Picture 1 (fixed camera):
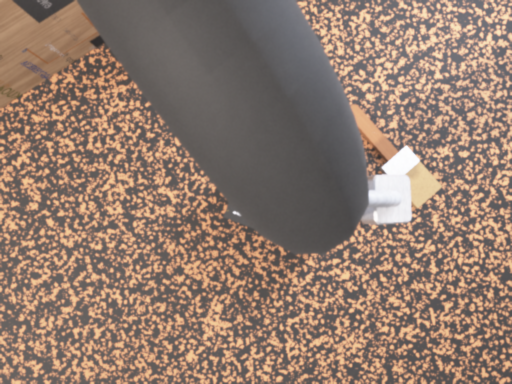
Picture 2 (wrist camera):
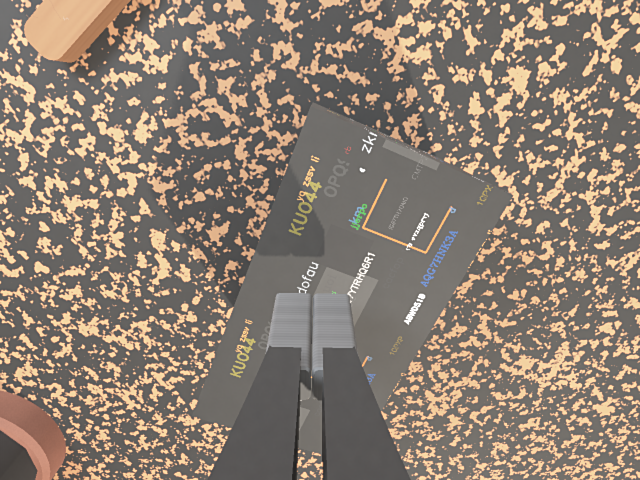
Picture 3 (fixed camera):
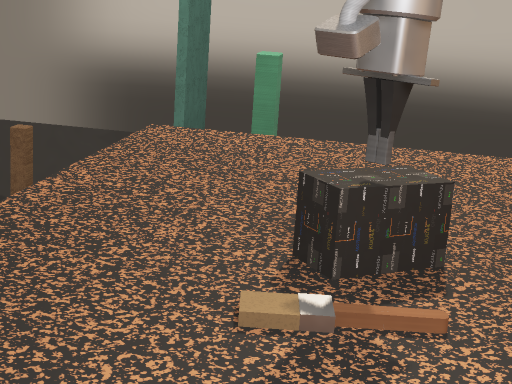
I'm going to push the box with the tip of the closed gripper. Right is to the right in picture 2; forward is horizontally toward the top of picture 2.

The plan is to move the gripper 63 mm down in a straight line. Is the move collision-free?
No.
